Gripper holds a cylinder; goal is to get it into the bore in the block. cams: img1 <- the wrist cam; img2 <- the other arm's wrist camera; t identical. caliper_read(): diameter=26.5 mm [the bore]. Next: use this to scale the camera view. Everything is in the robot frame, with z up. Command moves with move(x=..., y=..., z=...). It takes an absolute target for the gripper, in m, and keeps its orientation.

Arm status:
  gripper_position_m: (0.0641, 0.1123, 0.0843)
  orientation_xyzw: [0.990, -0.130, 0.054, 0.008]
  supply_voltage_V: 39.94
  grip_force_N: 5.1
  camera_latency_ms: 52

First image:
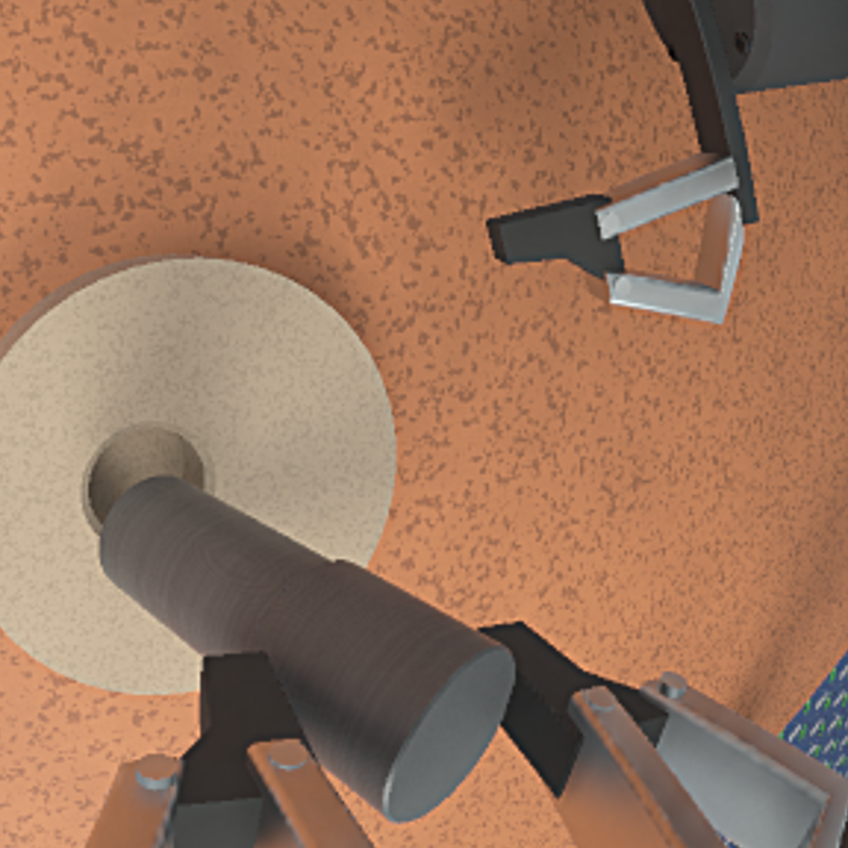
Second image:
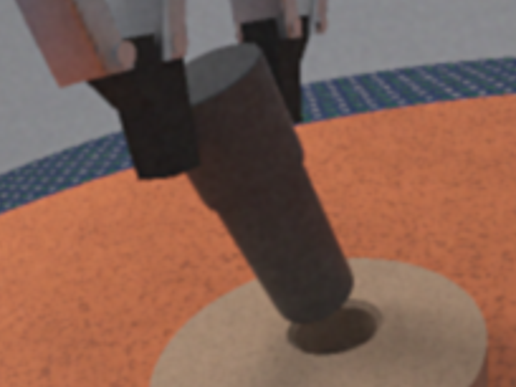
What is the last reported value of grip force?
5.1 N
